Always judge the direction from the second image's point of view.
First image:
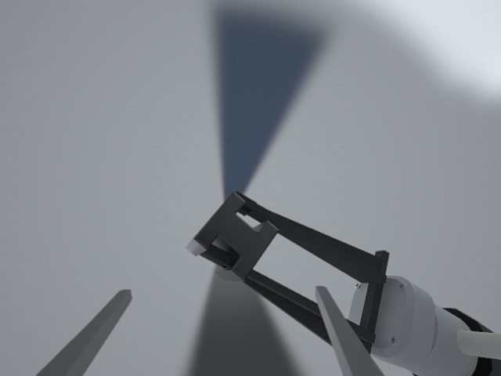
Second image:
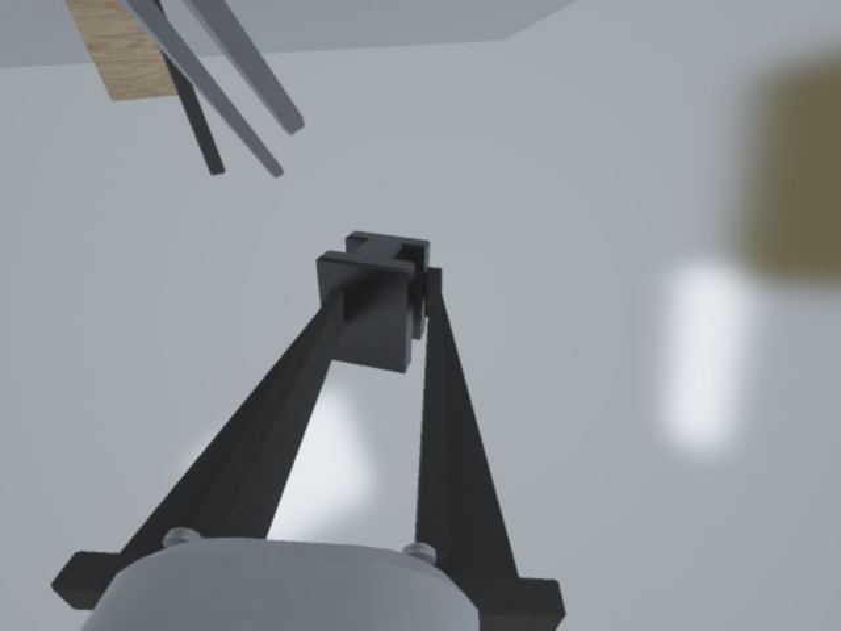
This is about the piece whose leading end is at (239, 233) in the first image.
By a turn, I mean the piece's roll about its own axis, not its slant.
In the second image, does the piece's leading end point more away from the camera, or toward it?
Toward

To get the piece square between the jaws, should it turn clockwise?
No

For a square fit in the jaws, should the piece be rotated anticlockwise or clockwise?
Anticlockwise
